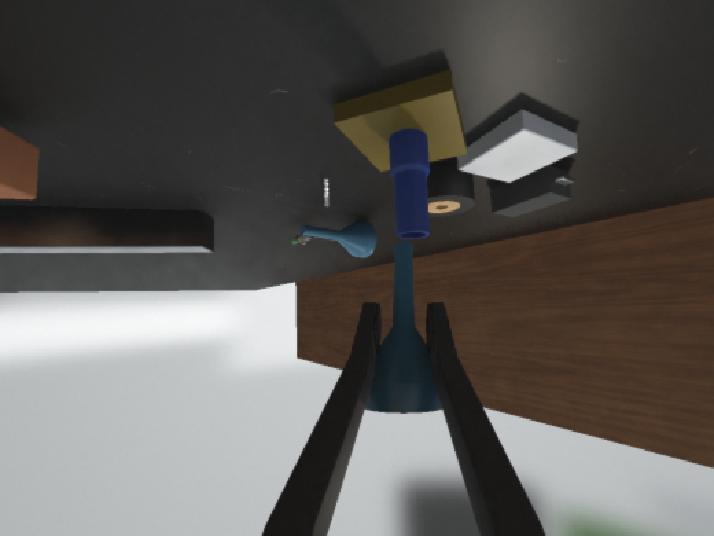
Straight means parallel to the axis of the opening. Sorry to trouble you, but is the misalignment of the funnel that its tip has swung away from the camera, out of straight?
Yes
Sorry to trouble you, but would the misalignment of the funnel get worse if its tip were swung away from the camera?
Yes
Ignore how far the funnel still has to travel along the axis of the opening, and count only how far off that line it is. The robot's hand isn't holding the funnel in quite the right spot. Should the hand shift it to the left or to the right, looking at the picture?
It should shift it to the right.
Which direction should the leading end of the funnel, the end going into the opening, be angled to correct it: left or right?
left
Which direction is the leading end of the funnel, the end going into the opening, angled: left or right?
right
